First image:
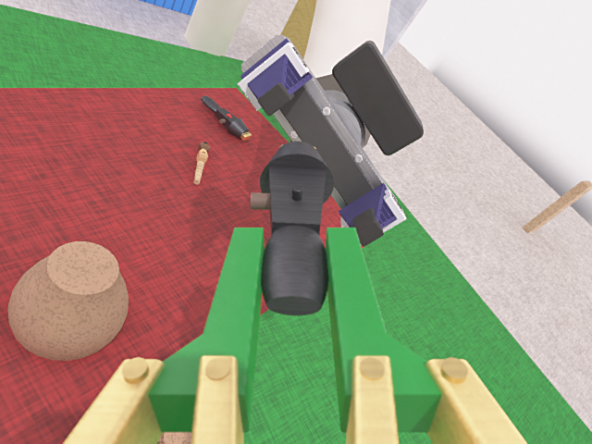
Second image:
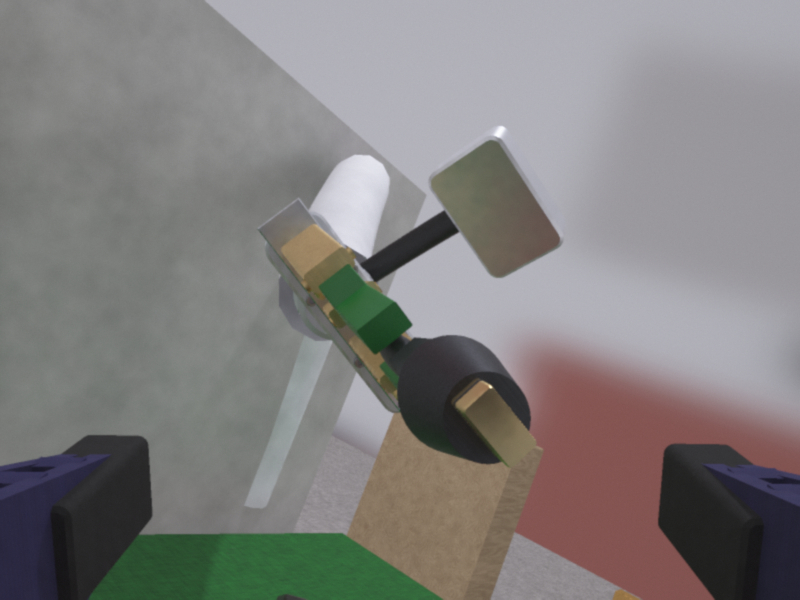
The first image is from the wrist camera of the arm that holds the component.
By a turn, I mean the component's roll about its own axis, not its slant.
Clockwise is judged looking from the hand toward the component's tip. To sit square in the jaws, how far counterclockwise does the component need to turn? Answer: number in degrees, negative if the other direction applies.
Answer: 3
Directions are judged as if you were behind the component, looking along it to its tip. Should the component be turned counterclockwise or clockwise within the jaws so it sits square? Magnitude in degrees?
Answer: counterclockwise, 3 degrees
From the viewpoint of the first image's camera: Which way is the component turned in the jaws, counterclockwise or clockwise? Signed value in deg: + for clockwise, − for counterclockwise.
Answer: 3
